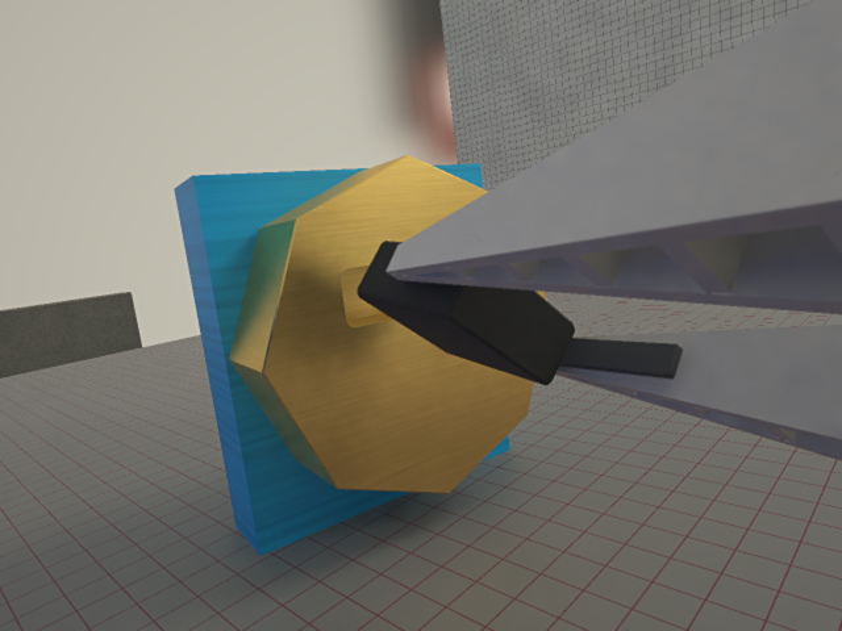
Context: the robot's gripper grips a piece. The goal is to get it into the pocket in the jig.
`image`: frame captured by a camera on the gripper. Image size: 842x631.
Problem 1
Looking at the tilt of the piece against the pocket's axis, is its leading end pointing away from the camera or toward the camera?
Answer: Toward
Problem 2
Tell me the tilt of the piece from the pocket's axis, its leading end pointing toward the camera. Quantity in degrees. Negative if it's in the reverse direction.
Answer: 2
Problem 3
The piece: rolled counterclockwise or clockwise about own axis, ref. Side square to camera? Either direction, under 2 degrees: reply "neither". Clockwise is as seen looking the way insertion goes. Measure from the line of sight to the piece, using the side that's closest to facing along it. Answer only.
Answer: Clockwise
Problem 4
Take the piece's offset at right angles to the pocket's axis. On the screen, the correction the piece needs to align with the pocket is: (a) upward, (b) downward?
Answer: (a) upward
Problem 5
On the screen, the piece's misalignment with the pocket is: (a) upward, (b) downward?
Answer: (b) downward
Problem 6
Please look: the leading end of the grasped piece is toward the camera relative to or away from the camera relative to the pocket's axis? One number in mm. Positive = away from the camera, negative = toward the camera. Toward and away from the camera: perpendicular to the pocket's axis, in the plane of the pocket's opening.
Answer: -8.1
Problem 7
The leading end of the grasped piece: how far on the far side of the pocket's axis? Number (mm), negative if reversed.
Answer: -8.1
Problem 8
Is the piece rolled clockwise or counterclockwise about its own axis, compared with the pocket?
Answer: Clockwise
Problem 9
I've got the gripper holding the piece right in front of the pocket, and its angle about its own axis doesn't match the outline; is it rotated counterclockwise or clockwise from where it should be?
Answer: It's rotated 38° clockwise from where it should be.
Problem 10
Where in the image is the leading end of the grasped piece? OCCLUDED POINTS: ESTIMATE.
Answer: (418, 300)
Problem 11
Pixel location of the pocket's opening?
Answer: (398, 289)
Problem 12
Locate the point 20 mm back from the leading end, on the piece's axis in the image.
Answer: (469, 311)
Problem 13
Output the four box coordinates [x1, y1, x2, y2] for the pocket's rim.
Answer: [339, 253, 450, 329]
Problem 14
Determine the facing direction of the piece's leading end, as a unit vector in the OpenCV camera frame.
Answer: [-0.57, -0.16, 0.80]
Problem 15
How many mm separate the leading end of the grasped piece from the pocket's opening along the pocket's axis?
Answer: 22.7 mm
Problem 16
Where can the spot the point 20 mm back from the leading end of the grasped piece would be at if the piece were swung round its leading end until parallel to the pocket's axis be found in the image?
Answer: (468, 302)
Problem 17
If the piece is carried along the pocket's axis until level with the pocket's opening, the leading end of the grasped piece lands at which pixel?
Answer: (374, 298)
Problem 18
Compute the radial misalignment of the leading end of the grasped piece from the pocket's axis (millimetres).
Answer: 8.5
